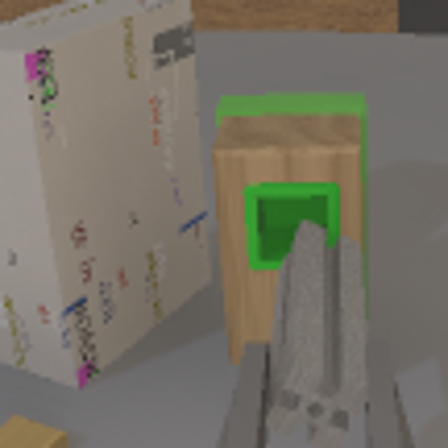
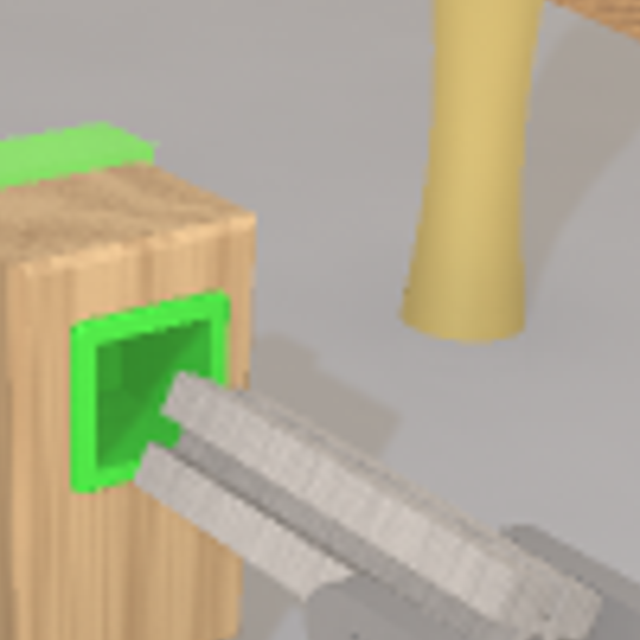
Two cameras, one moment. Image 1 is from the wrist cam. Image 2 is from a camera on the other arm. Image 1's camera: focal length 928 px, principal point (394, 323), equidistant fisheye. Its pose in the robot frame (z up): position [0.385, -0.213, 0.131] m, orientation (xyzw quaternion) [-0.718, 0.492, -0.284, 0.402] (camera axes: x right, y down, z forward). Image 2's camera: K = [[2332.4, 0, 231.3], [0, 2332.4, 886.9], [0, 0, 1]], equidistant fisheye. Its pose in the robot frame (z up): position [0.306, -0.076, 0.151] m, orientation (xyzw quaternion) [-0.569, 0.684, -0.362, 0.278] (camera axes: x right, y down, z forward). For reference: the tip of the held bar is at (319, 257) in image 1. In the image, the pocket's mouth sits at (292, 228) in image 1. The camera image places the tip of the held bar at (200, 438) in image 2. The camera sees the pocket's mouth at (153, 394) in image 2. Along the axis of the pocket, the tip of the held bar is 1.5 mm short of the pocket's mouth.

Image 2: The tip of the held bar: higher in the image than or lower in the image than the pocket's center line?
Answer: lower
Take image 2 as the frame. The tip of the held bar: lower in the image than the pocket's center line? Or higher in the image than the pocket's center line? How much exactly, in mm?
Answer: lower, 1.7 mm
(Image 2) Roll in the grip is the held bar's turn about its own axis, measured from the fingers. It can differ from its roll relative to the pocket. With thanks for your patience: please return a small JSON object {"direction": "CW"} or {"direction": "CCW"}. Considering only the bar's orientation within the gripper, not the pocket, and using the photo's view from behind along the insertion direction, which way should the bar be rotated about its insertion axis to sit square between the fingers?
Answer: {"direction": "CCW"}
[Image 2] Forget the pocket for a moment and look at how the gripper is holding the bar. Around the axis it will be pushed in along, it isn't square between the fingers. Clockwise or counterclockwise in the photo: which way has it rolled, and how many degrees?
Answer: clockwise, 26 degrees
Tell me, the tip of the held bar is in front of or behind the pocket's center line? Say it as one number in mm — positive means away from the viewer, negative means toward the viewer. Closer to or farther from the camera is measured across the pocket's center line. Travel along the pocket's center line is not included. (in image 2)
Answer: +9.1
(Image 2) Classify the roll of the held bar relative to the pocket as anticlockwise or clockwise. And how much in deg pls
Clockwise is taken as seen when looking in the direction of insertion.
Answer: clockwise, 26 degrees
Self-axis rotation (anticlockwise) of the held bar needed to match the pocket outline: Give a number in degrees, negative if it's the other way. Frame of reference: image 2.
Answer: +26
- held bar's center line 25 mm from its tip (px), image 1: (317, 309)
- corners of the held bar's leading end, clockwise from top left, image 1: (303, 219), (361, 243), (334, 293), (278, 271)
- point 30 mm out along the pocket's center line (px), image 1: (287, 290)
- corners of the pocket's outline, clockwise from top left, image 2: (95, 344), (211, 317), (208, 441), (95, 471)
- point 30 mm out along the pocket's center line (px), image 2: (302, 485)
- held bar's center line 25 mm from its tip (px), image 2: (323, 515)
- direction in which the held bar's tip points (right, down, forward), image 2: [-0.58, -0.49, 0.65]
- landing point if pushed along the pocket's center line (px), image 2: (193, 434)
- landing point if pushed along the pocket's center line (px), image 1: (319, 254)
